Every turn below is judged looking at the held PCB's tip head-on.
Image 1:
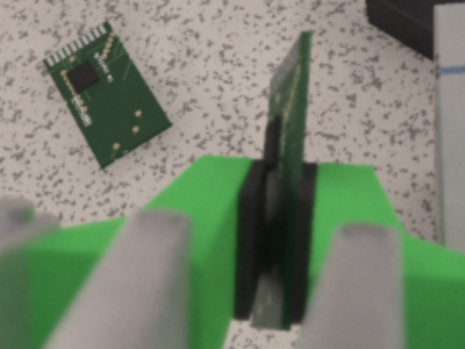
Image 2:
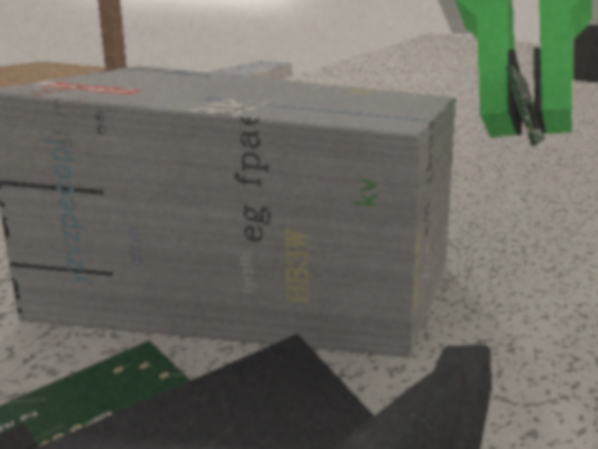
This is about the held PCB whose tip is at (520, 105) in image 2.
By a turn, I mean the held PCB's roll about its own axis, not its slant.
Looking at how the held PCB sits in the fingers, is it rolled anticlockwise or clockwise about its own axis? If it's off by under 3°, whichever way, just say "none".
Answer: anticlockwise
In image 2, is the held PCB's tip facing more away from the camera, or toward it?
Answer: toward
